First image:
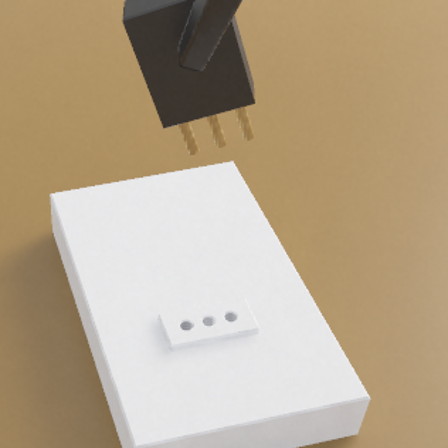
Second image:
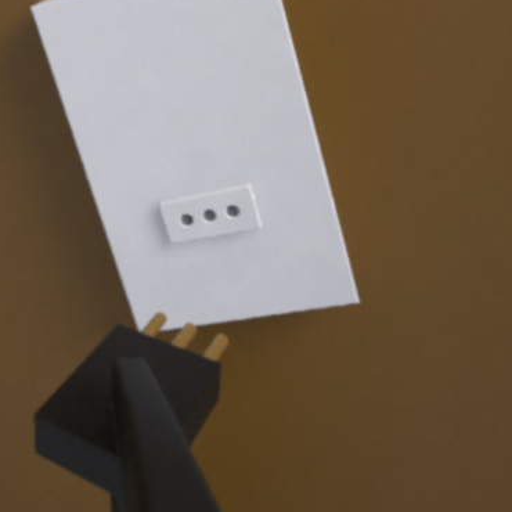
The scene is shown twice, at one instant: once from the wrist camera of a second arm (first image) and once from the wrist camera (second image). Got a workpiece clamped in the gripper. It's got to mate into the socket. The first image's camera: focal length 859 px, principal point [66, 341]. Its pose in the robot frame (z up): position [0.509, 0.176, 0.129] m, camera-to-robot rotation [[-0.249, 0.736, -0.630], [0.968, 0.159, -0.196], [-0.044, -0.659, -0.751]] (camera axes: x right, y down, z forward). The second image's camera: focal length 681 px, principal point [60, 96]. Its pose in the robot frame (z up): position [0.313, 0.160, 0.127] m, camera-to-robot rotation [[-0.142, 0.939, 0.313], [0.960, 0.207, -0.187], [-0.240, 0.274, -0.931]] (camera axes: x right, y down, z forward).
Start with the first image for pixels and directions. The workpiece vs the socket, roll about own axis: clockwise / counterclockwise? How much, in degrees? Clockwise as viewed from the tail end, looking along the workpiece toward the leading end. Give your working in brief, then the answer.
Across its leading end, its midline runs from [189, 152] to [253, 135]
Matched to the socket, that would run from [190, 158] to [251, 129]
So it's rolled about 19° clockwise
Final answer: Clockwise, 19 degrees
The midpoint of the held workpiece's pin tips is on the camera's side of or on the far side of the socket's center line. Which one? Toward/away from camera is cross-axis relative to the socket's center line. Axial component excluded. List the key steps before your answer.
The first image: leading end at [221, 144], socket at [208, 320]
The second image: leading end at [191, 328], socket at [209, 216]
Let g be the gap along the axis, d the offset away from the first image's camera, and s the offset to the right in the first image
s ≈ -1.5 mm
In the first image it looks 32.1 mm out along the axis: 0.68 g + 0.73 d = 32.1
In the second image it looks 17.5 mm out along the axis: 0.43 g - 0.9 d + 0.06 s = 17.5
Solving: g = 45.1 mm, d = 2.0 mm
Final answer: Far side
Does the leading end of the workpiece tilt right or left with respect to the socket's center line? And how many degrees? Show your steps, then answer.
Leading end at [221, 144]
20 mm back along its center line: [190, 50]
If it were straight, that would be at [232, 43]
The difference has a component of 40.9 px left
At about 6.1 px/mm, that's 40.9 / 6.1 = 6.7 mm
Its tail end leans asin(6.7 / 20) = 20° that way, so its leading end points right
Final answer: Right, 20 degrees
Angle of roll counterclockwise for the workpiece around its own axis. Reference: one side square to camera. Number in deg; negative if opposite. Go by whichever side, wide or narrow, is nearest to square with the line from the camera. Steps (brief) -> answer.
Across its leading end, its midline runs from [189, 152] to [253, 135]
Square to the camera, that would run from [189, 156] to [253, 132]
So it's rolled about 10° clockwise
Final answer: -10
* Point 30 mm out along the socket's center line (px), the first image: [220, 215]
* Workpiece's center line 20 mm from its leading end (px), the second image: [130, 408]
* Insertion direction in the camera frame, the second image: [0.24, -0.27, 0.93]
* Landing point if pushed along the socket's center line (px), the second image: [203, 206]
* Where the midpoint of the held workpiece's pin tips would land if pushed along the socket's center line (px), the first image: [202, 312]
